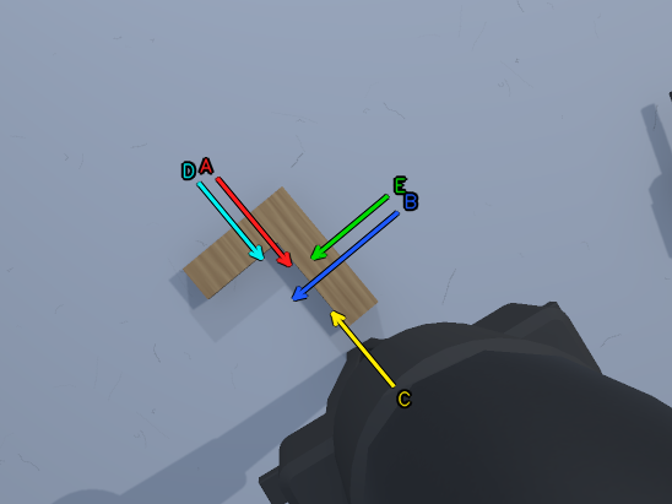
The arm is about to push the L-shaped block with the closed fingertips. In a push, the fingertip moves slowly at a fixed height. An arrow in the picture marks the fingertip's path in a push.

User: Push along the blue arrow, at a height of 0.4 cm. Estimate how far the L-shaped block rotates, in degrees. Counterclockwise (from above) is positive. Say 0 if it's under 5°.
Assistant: -37
